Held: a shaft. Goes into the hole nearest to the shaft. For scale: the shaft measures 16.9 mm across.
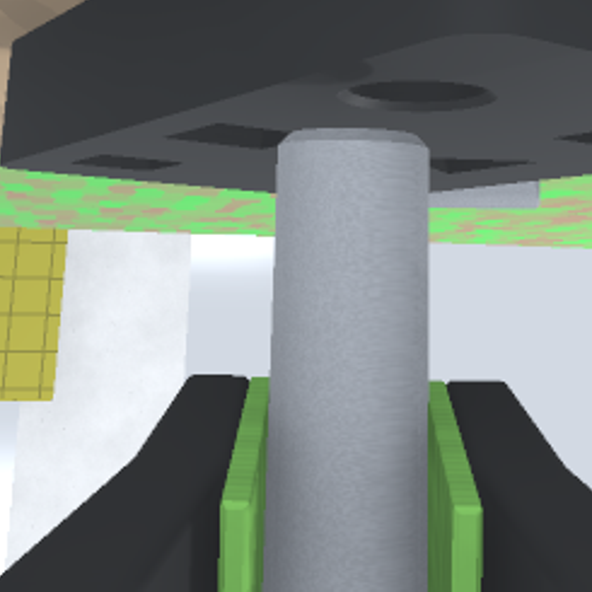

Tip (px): [353, 135]
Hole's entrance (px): [417, 97]
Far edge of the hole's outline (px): [415, 110]
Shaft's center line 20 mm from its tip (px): [350, 320]
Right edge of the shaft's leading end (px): [416, 136]
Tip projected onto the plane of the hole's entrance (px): [354, 79]
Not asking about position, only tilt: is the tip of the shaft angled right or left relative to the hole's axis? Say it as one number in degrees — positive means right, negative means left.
0
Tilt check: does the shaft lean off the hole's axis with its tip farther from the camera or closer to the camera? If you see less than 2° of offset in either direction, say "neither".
Closer
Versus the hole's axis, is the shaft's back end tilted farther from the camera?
Yes
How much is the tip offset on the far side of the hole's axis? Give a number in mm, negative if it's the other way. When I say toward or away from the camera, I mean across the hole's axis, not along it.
-10.4
